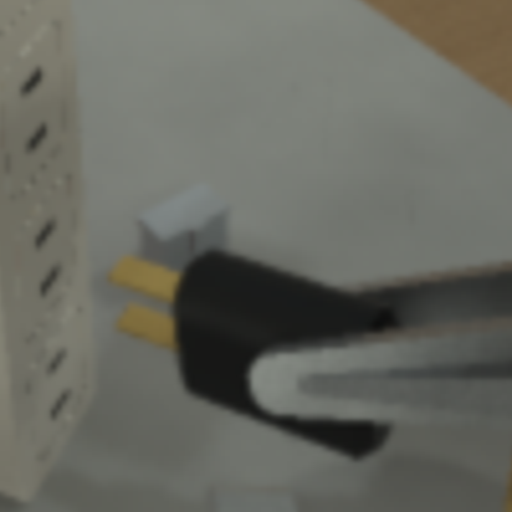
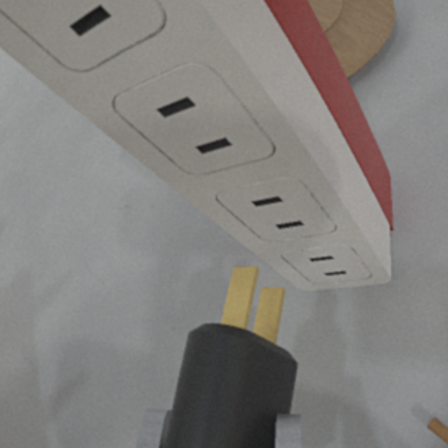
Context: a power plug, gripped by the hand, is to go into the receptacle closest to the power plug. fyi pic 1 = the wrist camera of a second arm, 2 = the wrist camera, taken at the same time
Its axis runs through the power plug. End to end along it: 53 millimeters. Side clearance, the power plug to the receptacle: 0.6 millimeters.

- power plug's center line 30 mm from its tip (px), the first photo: (263, 343)
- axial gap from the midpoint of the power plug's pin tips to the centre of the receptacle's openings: 17.1 mm
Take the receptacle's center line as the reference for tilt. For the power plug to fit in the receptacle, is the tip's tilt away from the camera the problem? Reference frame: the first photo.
Yes
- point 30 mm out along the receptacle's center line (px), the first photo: (188, 301)
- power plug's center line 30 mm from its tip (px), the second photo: (236, 403)
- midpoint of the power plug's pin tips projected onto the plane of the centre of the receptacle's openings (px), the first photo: (39, 267)
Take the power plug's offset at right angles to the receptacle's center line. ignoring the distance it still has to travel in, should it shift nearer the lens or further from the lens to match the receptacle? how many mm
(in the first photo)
further from the lens, 2.4 mm
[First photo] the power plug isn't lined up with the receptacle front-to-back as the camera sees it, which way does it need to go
back, away from the camera
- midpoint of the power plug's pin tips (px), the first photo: (118, 291)
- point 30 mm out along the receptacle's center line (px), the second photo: (269, 330)
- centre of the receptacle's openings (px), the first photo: (47, 257)
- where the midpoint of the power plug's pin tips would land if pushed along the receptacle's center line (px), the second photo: (266, 215)
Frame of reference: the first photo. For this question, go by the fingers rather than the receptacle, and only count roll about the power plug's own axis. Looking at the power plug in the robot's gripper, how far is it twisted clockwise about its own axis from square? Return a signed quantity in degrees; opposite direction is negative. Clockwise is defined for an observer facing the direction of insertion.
-26
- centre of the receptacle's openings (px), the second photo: (278, 213)
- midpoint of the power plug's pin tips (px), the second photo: (260, 277)
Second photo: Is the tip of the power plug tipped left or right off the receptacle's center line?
right
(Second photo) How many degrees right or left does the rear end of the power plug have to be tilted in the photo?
6° right.
